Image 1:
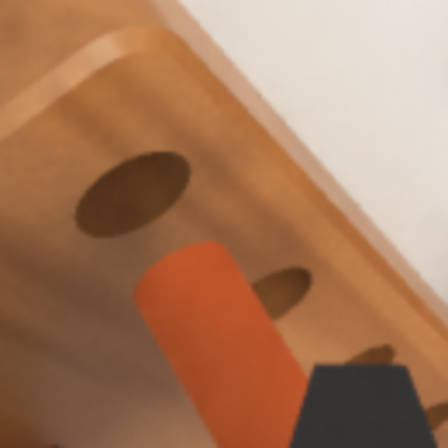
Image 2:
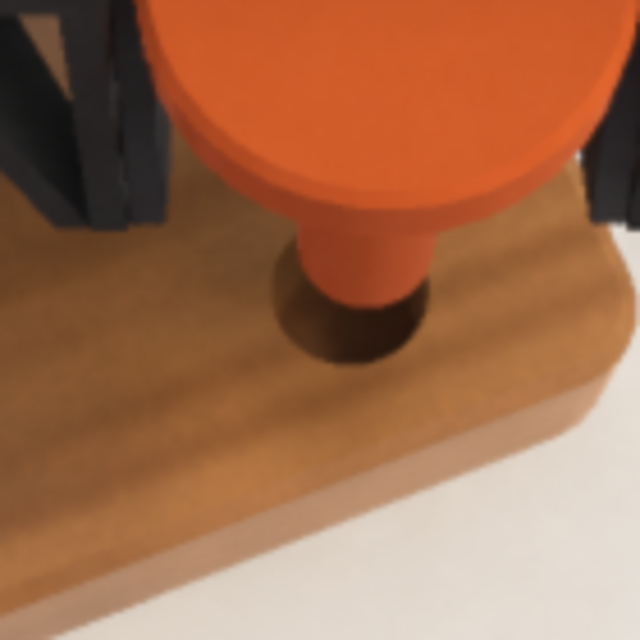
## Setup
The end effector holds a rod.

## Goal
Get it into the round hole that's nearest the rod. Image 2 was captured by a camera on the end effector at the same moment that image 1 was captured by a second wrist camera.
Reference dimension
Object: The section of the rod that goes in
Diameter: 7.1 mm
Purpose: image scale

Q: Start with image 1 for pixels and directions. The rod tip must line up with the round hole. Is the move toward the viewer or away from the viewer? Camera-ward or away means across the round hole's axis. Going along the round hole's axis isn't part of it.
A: Away

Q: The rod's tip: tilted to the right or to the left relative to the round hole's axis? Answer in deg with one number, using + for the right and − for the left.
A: 0

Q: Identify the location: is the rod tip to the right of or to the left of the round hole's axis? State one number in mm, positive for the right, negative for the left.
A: 0.0

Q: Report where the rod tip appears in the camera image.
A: [181, 276]

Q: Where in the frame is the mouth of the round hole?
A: [133, 195]

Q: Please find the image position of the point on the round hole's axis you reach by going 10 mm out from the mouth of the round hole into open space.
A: [200, 307]

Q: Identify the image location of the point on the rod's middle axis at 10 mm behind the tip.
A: [253, 396]

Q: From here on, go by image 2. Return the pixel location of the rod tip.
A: [366, 242]

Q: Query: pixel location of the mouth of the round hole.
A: [349, 289]

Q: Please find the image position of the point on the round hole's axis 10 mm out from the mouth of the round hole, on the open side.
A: [353, 231]

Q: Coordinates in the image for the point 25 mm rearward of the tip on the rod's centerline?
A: [382, 38]

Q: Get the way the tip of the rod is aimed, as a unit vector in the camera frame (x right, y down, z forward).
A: [0.00, 0.24, 0.97]

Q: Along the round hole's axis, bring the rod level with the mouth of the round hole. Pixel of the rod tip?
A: [362, 286]

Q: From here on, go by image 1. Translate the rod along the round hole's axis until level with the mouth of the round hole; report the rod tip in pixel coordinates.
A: [130, 191]
